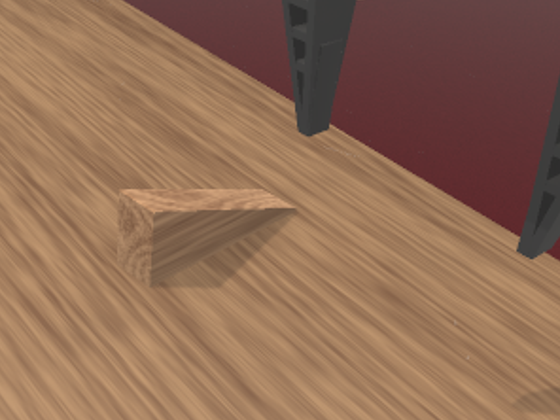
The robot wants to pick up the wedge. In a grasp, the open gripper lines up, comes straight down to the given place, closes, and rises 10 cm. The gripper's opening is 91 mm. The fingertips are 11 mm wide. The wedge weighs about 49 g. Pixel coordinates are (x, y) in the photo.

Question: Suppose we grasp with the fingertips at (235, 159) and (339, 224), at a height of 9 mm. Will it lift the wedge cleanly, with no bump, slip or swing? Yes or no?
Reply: No
